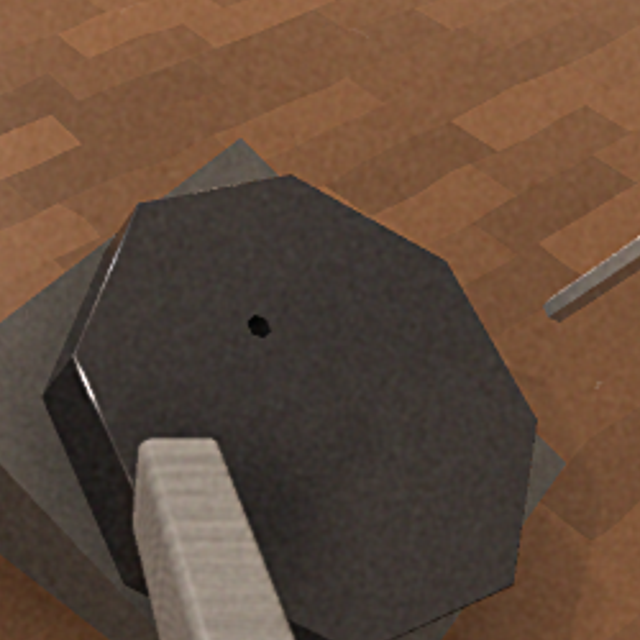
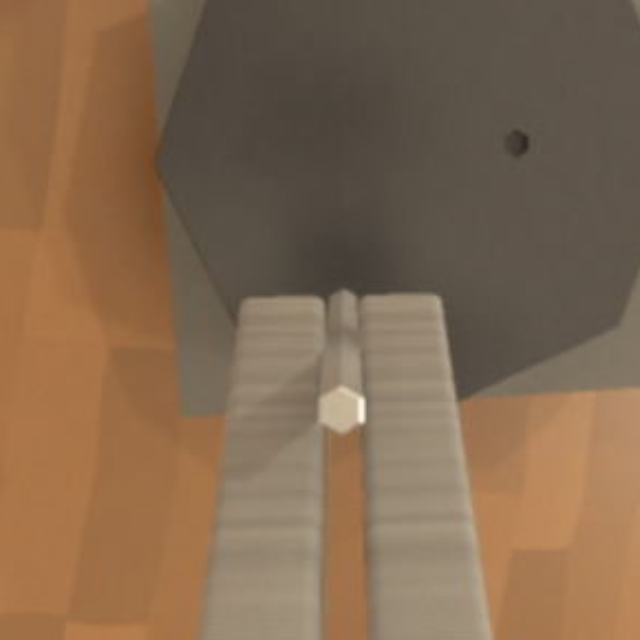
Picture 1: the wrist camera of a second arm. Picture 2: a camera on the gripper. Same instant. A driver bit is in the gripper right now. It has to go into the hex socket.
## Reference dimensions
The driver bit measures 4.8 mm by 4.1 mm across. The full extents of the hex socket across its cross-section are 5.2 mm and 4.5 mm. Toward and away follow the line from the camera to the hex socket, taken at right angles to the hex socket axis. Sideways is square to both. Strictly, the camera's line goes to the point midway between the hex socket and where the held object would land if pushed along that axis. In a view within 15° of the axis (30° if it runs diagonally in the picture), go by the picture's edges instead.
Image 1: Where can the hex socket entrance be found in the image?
(259, 326)
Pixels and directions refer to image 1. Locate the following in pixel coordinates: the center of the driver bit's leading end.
(553, 311)
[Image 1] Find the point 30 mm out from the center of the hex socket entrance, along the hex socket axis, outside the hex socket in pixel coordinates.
(348, 239)
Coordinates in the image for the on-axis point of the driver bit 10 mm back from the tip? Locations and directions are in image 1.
(596, 281)
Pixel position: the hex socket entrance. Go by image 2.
(516, 143)
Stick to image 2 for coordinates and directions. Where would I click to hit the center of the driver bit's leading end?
(343, 303)
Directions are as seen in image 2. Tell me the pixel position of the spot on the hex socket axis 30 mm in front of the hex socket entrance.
(544, 142)
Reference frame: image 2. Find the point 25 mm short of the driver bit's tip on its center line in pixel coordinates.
(342, 327)
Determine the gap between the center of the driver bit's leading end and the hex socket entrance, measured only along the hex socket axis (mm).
29.4
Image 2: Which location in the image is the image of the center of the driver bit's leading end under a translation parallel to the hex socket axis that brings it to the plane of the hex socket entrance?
(343, 282)
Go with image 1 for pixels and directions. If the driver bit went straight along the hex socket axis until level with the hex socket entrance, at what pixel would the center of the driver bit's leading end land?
(445, 384)
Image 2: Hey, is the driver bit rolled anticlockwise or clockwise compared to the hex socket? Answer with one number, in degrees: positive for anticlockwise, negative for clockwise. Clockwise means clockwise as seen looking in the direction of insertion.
-2
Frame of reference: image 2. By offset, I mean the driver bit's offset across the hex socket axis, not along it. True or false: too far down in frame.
True
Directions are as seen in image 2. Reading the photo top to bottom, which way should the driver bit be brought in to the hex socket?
Toward the top
